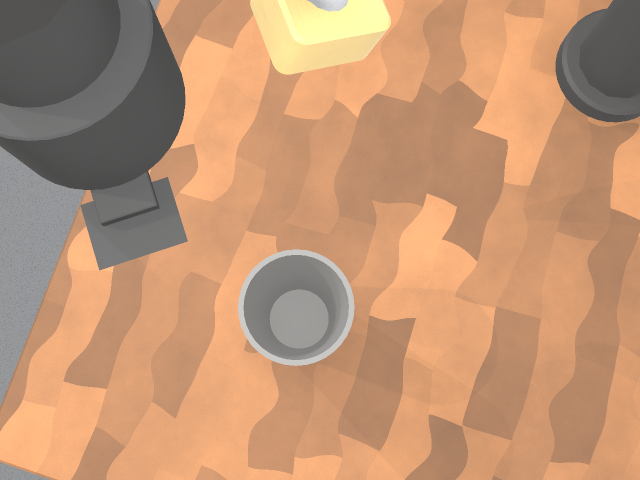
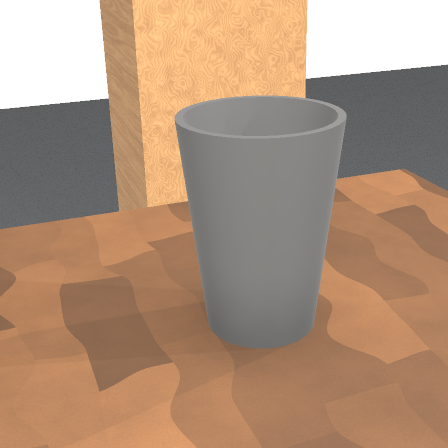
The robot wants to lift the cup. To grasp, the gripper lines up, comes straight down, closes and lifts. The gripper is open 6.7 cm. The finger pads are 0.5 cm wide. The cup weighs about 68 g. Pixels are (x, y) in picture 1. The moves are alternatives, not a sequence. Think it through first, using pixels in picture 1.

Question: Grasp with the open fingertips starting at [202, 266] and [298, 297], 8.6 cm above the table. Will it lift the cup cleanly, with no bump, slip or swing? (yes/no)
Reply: Way in: clear.
The fingers overlap it by 1.6 cm from their tips.
Width at the pads: 0.6 cm
Once gripped, the pads press on it about 5° from head-on.
Weight: about 68 g
Center of mass: [297, 313], 3.4 cm horizontally from the middle of where it's gripped
The pads can hold that.
Answer: yes

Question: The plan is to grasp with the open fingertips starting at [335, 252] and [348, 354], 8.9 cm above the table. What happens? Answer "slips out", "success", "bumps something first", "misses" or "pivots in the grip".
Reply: Way in: clear.
The fingers overlap it by 1.3 cm from their tips.
They meet a corner or a slope.
That's too steep for friction to hold.
Answer: slips out

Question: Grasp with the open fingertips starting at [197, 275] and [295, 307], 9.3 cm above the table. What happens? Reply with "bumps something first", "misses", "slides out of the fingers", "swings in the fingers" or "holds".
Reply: Way in: clear.
The fingers overlap it by 1.0 cm from their tips.
Width at the pads: 0.4 cm
Once gripped, the pads press on it about 5° from head-on.
Weight: about 68 g
Center of mass: [297, 313], 3.5 cm horizontally from the middle of where it's gripped
The pads can hold that.
Answer: holds
